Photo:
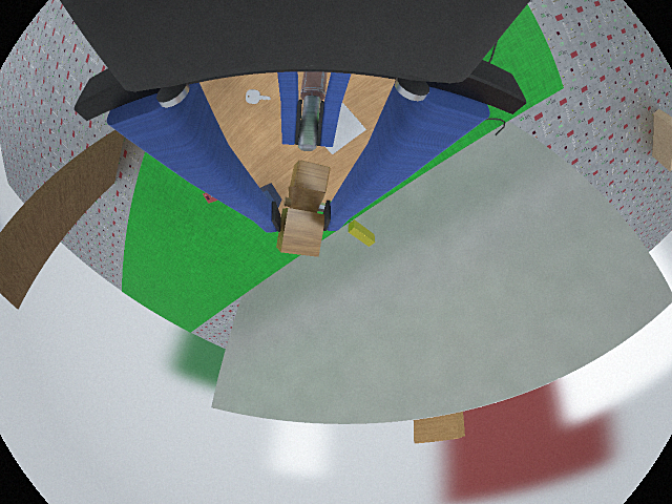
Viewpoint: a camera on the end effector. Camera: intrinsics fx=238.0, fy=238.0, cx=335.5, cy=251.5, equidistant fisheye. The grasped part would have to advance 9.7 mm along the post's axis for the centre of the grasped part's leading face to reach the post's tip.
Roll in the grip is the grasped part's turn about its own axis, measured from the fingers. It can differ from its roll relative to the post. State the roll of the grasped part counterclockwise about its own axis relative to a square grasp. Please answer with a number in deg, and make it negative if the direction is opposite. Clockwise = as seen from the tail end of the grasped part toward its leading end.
-14.5

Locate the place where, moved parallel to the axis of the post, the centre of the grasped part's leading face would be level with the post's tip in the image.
(312, 152)

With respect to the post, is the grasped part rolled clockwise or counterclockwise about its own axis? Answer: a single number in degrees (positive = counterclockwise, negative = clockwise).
-15.8

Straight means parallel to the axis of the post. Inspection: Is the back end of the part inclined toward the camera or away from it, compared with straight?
The back end is inclined 8.4° away from the camera.

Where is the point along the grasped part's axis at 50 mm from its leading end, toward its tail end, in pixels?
(298, 242)

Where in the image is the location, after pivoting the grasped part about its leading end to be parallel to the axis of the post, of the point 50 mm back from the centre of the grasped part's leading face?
(306, 243)

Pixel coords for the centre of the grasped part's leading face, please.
(311, 165)

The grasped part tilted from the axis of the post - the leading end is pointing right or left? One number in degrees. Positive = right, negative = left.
6.4

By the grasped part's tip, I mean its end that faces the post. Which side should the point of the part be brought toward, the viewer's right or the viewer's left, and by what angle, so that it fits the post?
The viewer's left, 6.4°

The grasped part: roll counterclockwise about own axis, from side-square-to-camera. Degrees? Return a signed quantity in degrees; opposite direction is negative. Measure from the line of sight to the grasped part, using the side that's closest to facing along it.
-13.5

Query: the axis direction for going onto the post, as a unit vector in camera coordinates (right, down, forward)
[0.04, -1.00, 0.03]

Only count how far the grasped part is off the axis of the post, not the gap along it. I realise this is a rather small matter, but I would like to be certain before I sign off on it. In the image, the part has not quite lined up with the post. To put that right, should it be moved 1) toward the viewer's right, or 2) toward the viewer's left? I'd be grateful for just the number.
2

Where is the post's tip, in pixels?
(306, 149)
